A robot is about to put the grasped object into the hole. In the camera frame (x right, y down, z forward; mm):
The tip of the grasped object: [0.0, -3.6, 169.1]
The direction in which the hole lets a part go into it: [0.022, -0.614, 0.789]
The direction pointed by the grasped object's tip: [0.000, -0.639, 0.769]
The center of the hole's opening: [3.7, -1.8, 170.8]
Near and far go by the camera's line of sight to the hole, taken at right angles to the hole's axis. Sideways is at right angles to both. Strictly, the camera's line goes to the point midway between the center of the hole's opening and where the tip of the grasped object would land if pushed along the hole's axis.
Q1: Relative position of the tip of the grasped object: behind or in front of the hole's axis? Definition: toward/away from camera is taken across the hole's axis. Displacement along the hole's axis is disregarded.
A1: In front
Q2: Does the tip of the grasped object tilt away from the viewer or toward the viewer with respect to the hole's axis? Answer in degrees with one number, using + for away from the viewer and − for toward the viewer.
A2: -2
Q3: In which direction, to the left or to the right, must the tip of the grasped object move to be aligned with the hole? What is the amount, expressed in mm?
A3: Right, 4 mm
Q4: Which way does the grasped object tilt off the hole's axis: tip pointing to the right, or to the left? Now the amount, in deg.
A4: Left, 1°
